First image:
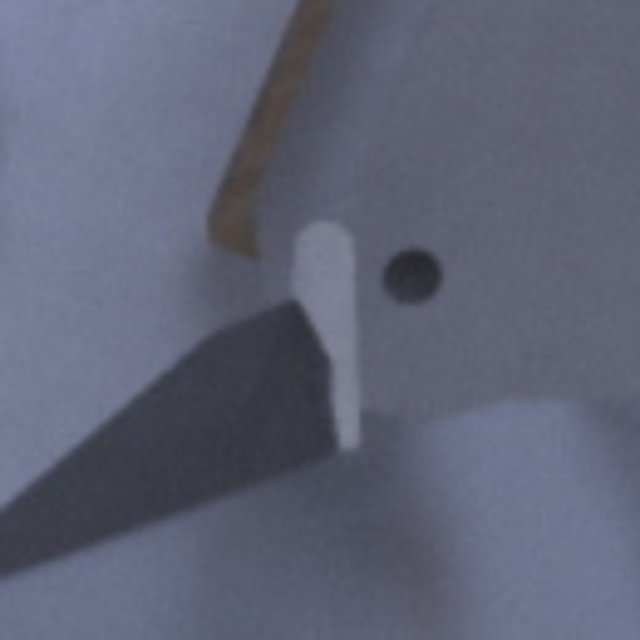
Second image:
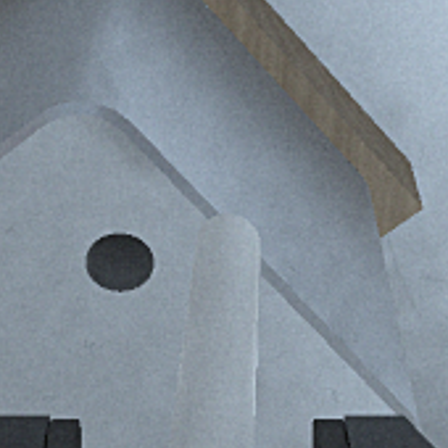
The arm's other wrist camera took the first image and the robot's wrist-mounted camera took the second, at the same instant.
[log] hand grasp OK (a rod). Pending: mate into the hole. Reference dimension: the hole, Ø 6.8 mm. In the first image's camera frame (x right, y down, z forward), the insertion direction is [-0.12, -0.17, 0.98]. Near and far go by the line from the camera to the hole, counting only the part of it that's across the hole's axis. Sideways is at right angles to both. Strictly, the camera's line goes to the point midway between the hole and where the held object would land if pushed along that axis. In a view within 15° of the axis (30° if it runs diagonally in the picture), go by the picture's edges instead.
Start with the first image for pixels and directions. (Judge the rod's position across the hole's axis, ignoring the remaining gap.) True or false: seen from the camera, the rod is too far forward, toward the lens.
True
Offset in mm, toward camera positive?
9.9 mm
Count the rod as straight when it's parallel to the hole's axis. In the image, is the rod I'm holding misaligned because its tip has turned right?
Yes
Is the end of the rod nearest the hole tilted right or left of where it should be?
right
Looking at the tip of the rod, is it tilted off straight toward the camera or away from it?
Toward
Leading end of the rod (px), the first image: (324, 245)
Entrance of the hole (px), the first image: (412, 277)
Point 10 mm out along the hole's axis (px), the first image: (430, 312)
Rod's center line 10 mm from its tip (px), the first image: (323, 292)
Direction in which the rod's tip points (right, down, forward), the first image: [-0.01, -0.29, 0.96]
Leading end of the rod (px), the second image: (228, 242)
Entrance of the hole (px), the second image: (119, 262)
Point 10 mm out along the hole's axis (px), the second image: (114, 323)
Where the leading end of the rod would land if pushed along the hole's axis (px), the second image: (226, 205)
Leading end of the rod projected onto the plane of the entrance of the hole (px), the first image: (317, 225)
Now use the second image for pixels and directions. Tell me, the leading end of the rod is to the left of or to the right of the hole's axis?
Right
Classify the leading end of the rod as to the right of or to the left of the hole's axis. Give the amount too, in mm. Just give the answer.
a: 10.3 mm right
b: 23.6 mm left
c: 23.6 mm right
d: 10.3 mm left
a
